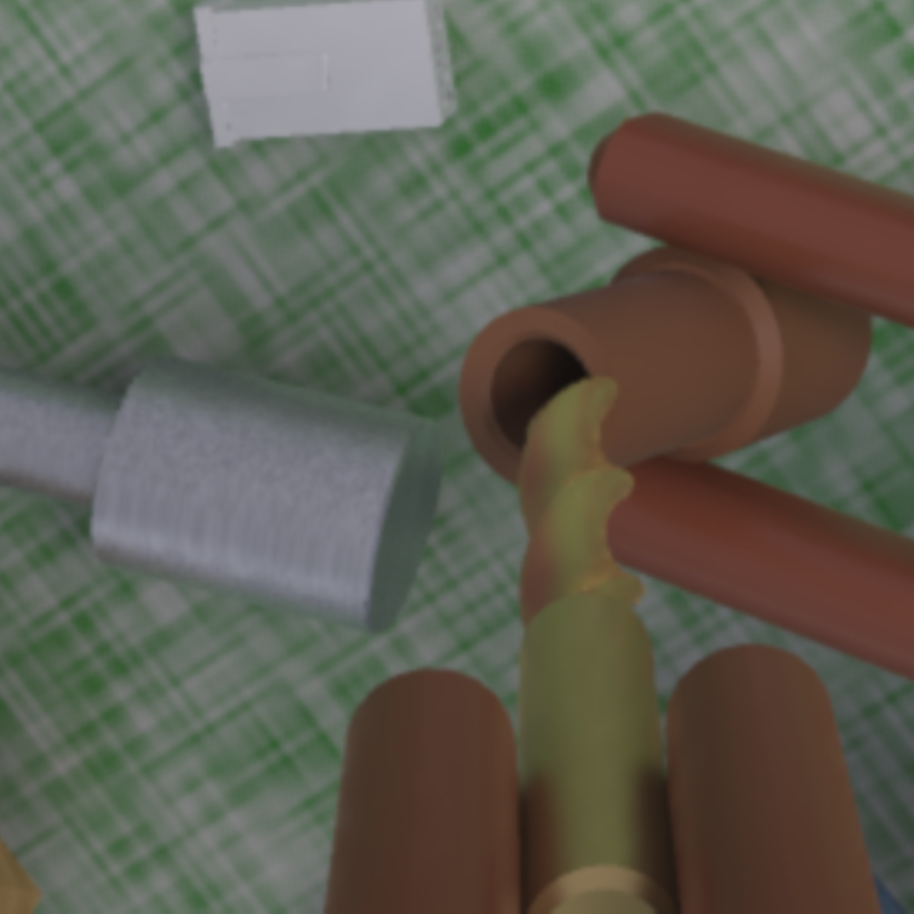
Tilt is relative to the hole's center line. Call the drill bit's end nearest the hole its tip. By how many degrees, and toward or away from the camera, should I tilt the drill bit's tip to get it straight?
27.5 degrees, toward the camera.
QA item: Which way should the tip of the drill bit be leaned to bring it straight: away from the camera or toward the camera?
The tip should be leaned 27.5° toward the camera.
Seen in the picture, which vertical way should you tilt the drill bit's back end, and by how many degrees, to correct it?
Up, 17.5°
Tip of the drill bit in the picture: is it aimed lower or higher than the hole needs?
higher
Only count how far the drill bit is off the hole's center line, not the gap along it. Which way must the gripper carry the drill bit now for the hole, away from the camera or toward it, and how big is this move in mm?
Away from the camera, 3 mm.
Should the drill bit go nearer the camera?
No
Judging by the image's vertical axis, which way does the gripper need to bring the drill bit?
Up
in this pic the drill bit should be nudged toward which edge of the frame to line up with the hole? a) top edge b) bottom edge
a
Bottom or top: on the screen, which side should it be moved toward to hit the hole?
top
